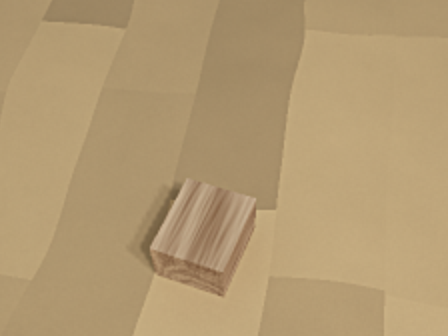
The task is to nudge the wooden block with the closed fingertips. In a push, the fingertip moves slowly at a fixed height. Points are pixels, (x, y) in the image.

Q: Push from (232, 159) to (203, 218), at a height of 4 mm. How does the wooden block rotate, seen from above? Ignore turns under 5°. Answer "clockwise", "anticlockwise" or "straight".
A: anticlockwise
